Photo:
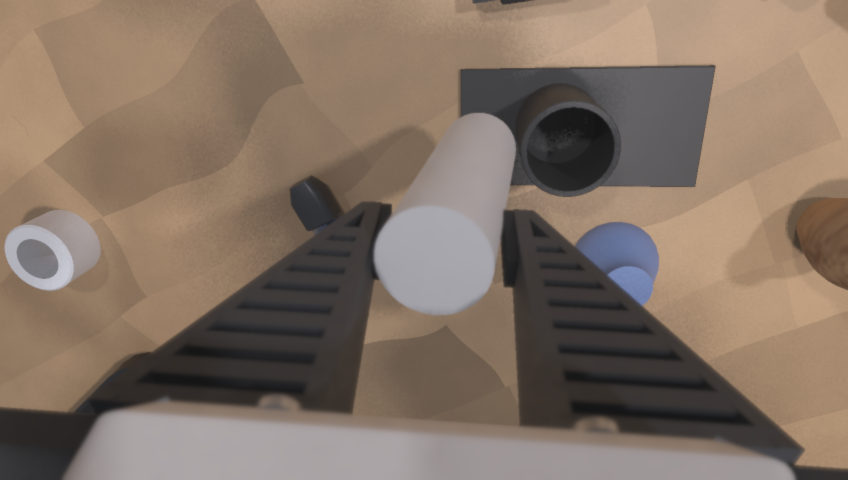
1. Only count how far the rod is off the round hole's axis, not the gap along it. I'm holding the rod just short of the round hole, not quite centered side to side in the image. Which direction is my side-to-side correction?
Rightward.

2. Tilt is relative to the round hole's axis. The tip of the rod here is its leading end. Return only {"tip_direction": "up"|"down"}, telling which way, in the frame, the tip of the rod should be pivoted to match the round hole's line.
{"tip_direction": "down"}

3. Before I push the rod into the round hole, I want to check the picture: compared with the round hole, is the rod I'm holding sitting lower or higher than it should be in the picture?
higher

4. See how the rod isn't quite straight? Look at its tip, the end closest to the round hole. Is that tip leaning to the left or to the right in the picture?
Right

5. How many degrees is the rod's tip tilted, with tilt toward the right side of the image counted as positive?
5°

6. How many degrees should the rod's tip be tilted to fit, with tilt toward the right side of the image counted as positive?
-5°
